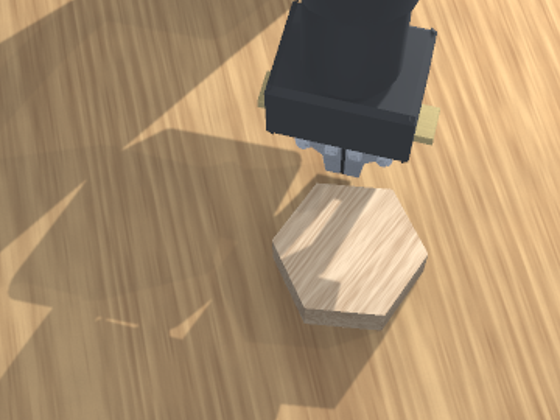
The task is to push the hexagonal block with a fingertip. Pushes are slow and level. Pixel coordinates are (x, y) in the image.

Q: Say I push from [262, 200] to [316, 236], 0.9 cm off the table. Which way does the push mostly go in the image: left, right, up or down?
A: right

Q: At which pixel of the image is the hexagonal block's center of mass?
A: [348, 256]

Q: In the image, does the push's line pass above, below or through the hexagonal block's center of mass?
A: Through it

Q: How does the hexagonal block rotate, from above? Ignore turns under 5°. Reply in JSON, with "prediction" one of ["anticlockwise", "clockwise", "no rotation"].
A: {"prediction": "no rotation"}
